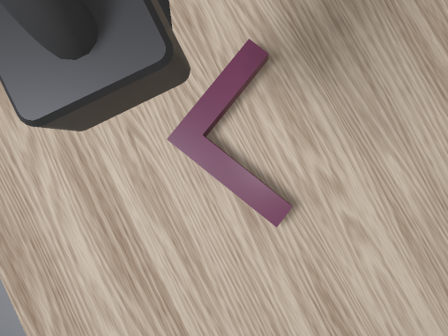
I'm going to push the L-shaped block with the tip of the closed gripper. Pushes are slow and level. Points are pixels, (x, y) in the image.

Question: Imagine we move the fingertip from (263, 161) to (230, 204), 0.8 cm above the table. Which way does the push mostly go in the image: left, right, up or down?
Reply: down

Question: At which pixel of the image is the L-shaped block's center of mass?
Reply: (229, 135)

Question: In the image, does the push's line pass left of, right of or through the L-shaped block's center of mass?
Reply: Right of it

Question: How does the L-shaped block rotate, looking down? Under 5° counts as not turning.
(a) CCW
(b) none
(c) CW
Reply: c
